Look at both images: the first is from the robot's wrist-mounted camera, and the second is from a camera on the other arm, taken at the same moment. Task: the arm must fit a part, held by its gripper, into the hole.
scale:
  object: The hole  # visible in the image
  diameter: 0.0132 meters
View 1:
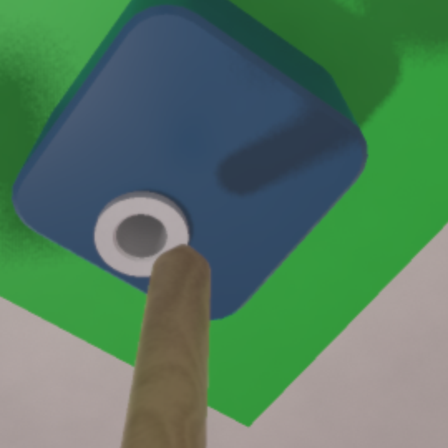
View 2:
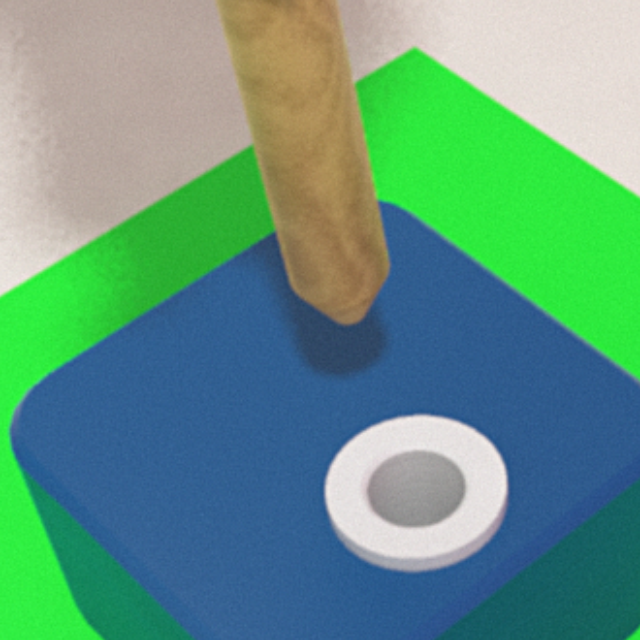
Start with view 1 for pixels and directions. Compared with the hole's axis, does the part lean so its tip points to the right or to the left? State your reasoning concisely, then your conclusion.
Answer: Tip at x=183, y=252
30 mm back along its center line: x=173, y=353
If it were straight, that would be at x=178, y=359
The difference has a component of 6.0 px to the left
At about 5.64 px/mm, that's 6.0 / 5.64 = 1.1 mm
Its back end leans asin(1.1 / 30) = 2° that way, so its tip points to the right
Answer: right
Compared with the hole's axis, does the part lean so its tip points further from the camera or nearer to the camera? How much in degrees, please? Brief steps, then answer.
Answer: Tip at x=183, y=252
30 mm back along its center line: x=173, y=353
If it were straight, that would be at x=178, y=359
The difference has a component of 5.6 px nearer to the camera
At about 4.44 px/mm, that's 5.6 / 4.44 = 1.3 mm
Its back end leans asin(1.3 / 30) = 2° that way, so its tip points further from the camera
Answer: further, 2 degrees
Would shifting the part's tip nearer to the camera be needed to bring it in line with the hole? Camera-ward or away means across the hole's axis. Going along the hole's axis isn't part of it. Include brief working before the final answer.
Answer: View 1: tip at x=183, y=252, hole at x=141, y=237
View 2: tip at x=349, y=311, hole at x=416, y=484
Let g be the gap along the axis, d the offset away from view 1's camera, and s the offset to the right in view 1
s ≈ 10.3 mm
In view 1 it looks 2.0 mm out along the axis: 0.59 g + 0.81 d - 0.04 s = 2.0
In view 2 it looks 23.0 mm out along the axis: 0.63 g - 0.32 d + 0.71 s = 23.0
Solving: g = 19.3 mm, d = -11.1 mm
Answer: no
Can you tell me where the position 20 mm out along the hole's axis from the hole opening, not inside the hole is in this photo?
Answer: x=133, y=291
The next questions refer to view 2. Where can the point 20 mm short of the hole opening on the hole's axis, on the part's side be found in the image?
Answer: x=403, y=383
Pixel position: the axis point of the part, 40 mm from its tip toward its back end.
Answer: x=290, y=59
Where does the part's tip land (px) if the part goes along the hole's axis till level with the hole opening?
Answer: x=364, y=411
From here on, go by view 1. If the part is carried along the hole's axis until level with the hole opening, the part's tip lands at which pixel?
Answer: x=185, y=204
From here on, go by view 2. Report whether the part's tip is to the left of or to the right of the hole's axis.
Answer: left
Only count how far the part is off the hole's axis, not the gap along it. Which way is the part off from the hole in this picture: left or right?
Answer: left
